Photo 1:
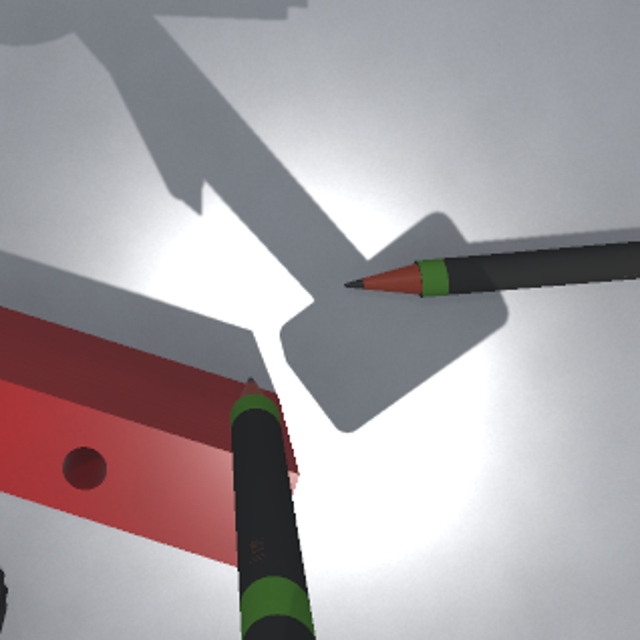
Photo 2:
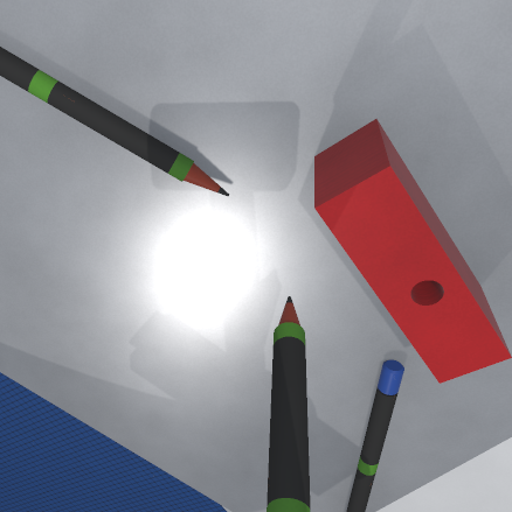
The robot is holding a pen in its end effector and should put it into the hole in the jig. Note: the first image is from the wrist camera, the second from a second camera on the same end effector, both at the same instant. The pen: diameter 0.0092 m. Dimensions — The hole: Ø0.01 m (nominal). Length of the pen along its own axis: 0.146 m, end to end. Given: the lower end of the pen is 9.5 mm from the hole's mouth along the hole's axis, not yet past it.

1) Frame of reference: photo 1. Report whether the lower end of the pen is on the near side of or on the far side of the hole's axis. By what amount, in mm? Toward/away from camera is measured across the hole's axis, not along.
25.5 mm to the near side

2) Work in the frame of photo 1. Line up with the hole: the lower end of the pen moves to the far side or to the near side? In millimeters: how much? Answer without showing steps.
25.5 mm to the far side

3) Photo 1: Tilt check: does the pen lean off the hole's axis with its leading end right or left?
Right

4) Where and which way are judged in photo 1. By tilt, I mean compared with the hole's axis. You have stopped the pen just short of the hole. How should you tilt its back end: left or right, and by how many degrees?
Right, 2°

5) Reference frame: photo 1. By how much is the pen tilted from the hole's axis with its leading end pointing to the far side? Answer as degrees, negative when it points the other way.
0
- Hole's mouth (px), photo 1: (84, 468)
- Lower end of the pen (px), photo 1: (250, 378)
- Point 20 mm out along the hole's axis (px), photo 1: (76, 516)
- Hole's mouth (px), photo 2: (427, 293)
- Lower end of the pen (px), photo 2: (289, 297)
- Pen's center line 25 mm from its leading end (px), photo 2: (289, 349)
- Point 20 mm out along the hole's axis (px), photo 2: (438, 331)
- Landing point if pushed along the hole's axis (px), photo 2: (290, 280)
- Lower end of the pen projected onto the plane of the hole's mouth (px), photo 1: (247, 361)

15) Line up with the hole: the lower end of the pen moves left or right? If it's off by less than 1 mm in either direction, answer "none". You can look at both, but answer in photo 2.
Right

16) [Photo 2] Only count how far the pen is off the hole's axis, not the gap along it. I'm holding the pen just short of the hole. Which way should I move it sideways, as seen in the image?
Right.
